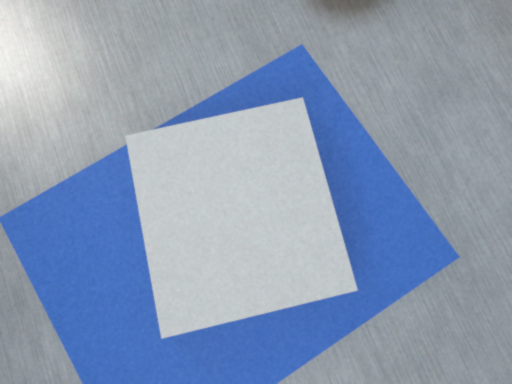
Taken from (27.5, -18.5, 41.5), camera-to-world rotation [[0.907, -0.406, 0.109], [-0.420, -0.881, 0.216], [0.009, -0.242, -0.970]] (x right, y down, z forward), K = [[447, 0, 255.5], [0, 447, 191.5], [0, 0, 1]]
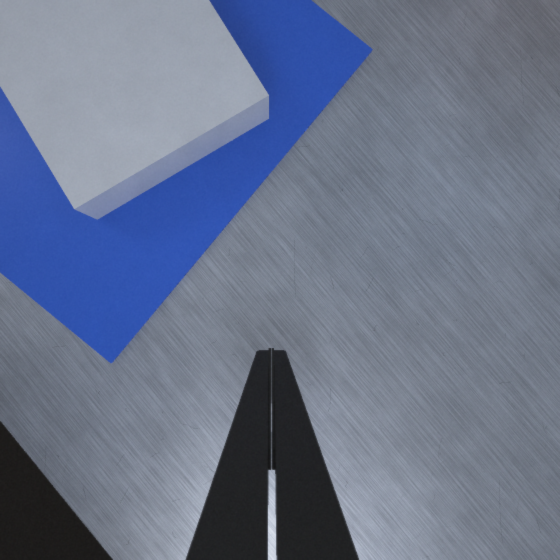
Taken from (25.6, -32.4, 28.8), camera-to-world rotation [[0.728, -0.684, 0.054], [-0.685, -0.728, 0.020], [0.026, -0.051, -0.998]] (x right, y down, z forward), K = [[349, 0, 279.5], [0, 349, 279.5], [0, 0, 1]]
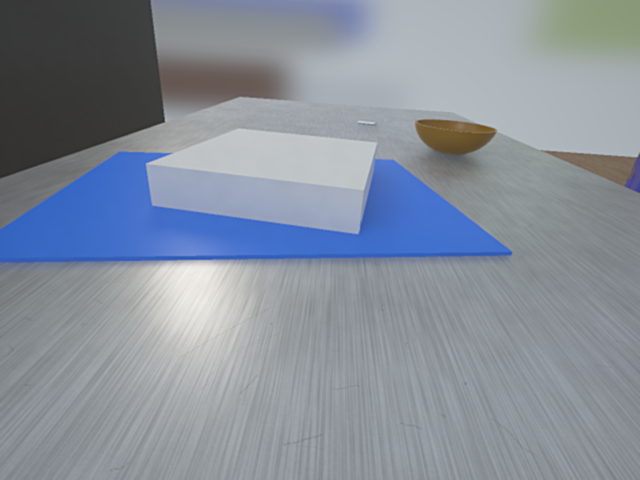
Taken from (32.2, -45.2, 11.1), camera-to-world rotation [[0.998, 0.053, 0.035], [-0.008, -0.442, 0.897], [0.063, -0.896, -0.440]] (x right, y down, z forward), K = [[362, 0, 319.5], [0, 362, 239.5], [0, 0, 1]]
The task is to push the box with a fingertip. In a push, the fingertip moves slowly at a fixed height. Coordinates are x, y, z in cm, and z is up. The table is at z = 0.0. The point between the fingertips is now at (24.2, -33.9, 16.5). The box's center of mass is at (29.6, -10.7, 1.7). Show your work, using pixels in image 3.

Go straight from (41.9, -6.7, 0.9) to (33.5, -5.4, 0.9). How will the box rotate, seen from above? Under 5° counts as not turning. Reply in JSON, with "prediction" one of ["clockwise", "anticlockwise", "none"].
Center of mass: (284, 168)
Path: (400, 172) to (322, 164)
Looking along the push, its line passes 5.9 cm right of the center of mass.
Pushing on the right turns it counterclockwise.
Answer: {"prediction": "anticlockwise"}
